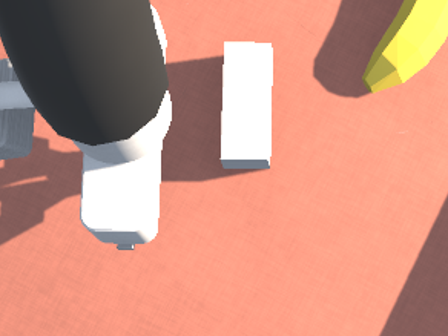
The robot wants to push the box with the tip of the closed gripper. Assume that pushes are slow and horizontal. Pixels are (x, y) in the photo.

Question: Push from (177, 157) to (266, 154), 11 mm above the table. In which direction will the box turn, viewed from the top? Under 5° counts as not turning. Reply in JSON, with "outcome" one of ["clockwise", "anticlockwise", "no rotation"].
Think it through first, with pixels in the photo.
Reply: In the photo, it goes mostly right.
The center of mass is at (247, 105).
The push's line passes below the center of mass.
Pushing right, below the center of mass, turns it counterclockwise.
Answer: {"outcome": "anticlockwise"}
